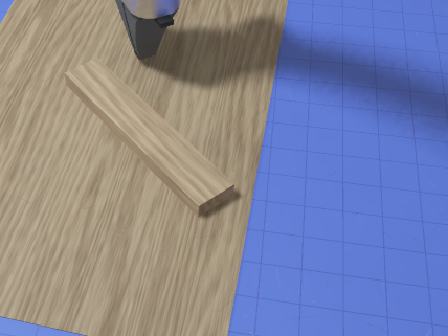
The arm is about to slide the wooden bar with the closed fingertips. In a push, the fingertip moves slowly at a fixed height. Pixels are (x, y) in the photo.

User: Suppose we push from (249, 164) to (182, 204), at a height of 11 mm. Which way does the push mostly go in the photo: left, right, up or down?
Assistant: left

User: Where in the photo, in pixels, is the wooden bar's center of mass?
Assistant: (142, 130)

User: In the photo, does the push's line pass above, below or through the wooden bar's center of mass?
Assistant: Below it

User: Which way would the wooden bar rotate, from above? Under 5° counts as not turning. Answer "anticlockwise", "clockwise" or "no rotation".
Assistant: clockwise
